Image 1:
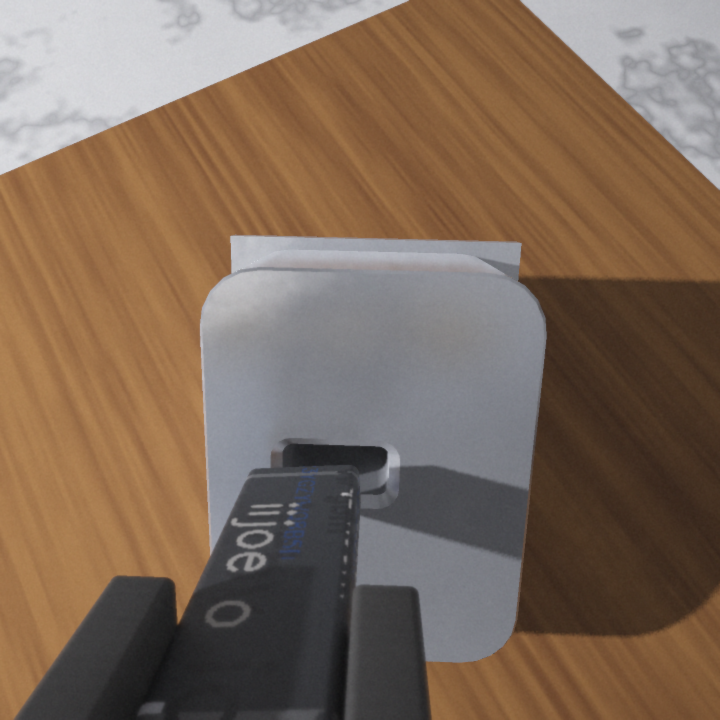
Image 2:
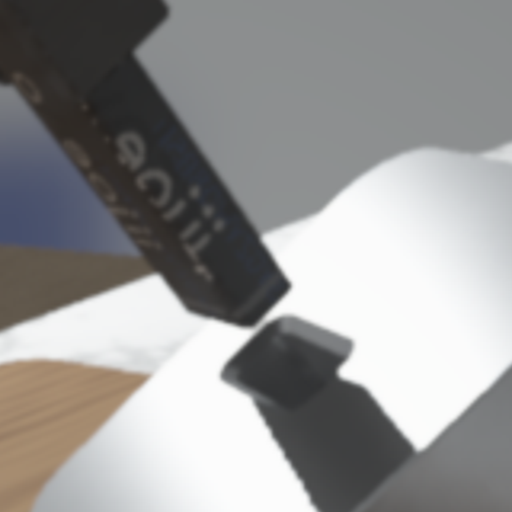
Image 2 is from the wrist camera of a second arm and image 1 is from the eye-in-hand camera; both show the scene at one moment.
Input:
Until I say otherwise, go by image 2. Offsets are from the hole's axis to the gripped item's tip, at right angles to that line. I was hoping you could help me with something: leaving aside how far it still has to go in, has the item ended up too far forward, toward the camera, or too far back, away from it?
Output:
back
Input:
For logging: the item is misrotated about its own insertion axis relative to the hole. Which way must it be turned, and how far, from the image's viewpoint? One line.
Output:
clockwise 4 degrees
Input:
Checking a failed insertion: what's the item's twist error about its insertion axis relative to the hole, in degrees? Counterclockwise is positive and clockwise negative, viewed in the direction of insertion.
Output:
4°
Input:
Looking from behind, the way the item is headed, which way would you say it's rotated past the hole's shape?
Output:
Counterclockwise.
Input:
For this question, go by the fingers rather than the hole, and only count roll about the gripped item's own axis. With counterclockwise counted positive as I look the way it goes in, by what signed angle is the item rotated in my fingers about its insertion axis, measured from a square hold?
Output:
4°
